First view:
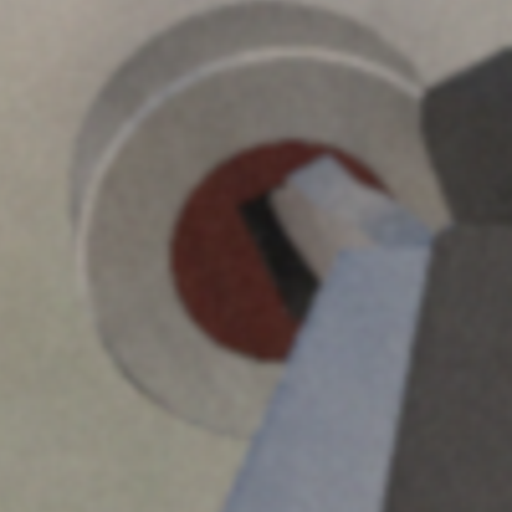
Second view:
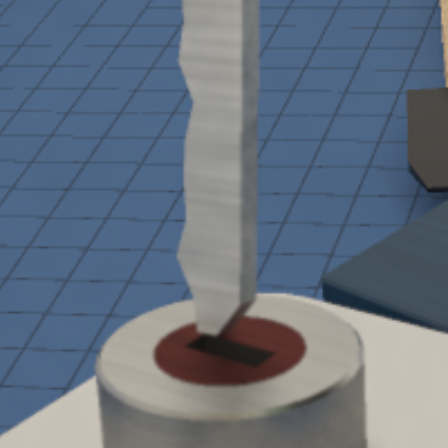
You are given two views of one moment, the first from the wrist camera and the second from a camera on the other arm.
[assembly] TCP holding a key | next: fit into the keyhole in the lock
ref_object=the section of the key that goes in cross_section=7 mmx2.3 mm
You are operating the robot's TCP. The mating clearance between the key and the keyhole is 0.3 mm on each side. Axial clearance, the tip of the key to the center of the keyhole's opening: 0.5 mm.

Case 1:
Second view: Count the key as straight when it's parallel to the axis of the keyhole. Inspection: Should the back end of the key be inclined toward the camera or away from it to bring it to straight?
The back end should be inclined 13° toward the camera.
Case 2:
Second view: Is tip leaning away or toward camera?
toward
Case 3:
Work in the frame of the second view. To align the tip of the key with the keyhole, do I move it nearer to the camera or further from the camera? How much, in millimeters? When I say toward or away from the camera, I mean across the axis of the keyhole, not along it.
2.9 mm nearer
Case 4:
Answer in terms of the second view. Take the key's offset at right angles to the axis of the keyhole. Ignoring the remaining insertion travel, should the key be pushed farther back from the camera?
No.
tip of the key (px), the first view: (296, 201)
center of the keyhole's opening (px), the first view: (288, 253)
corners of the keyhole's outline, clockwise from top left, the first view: (234, 204), (285, 182), (340, 301), (291, 323)
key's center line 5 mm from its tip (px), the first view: (326, 219)
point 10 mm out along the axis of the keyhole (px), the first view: (318, 328)
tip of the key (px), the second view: (215, 330)
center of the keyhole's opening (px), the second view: (230, 350)
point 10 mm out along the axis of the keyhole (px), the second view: (223, 242)
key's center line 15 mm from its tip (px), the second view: (216, 157)
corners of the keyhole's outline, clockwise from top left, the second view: (183, 347), (204, 333), (276, 353), (256, 367)
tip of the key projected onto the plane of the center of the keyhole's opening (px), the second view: (215, 335)
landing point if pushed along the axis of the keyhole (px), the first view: (295, 198)
